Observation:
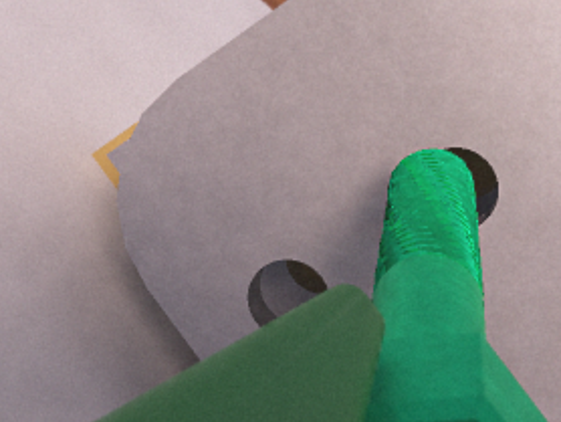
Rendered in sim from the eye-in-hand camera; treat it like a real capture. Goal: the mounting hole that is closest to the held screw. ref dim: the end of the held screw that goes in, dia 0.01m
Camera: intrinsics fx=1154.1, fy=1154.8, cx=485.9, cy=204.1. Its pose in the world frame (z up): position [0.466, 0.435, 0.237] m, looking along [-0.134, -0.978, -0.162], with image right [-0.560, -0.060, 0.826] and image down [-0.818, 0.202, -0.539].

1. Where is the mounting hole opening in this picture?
[455, 189]
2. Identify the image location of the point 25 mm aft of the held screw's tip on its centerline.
[429, 272]
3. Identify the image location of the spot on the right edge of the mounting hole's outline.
[498, 190]
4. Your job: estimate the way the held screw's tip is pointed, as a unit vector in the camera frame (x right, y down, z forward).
[-0.03, -0.33, 0.94]
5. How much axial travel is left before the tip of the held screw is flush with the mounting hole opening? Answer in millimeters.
Hard to tell when looking along the axis: about 0 to 15 mm. A side view would help.
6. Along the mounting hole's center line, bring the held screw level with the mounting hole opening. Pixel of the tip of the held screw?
[441, 171]
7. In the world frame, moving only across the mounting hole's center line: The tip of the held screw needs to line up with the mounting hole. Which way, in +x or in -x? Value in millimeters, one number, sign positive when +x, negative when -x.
-2.9
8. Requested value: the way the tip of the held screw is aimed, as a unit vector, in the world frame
[0.16, -0.99, -0.01]
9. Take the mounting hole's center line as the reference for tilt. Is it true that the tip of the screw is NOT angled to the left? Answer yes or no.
no
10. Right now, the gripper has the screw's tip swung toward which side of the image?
Left
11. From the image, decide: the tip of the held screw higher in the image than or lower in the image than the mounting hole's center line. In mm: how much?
Higher, 2.4 mm
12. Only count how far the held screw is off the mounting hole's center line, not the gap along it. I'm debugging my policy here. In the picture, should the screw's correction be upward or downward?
Downward
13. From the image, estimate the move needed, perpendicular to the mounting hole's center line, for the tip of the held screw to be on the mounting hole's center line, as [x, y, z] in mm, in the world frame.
[-2.9, 0.0, 0.1]
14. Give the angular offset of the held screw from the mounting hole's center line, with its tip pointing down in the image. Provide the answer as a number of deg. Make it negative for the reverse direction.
-7
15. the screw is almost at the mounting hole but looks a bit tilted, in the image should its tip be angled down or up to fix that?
its tip should be angled down.
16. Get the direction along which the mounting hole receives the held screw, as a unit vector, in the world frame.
[0.00, -1.00, 0.00]
